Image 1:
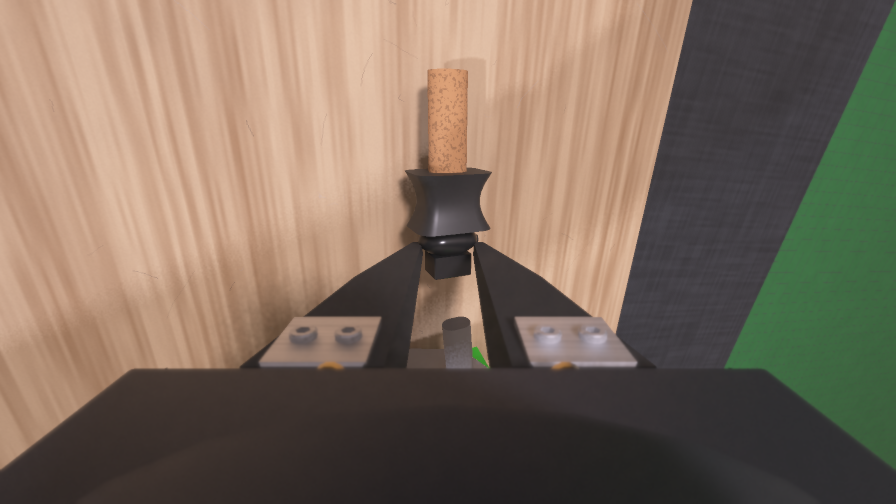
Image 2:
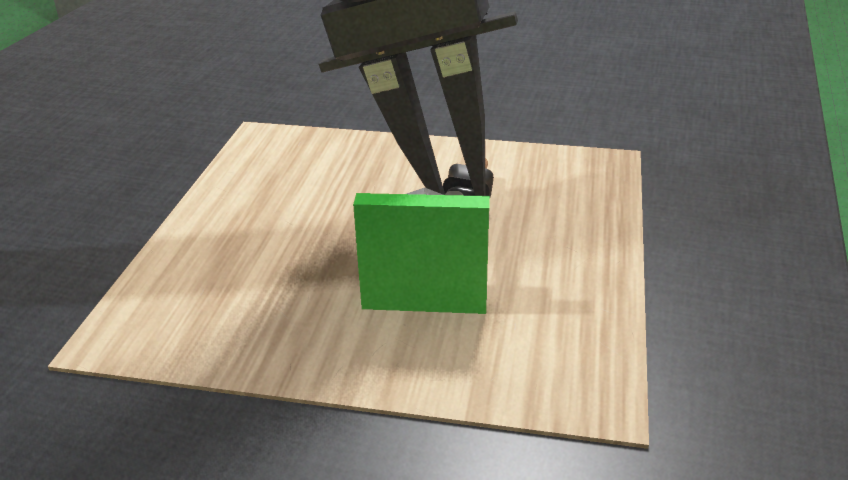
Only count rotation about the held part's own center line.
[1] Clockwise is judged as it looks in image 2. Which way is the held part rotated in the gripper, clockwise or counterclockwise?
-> clockwise

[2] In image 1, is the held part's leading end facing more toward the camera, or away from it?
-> away

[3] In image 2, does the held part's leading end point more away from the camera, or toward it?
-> toward

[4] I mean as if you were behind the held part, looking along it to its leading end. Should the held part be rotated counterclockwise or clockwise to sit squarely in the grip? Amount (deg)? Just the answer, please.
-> 22° clockwise

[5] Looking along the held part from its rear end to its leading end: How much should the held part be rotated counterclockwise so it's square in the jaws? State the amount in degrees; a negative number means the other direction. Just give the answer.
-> -22
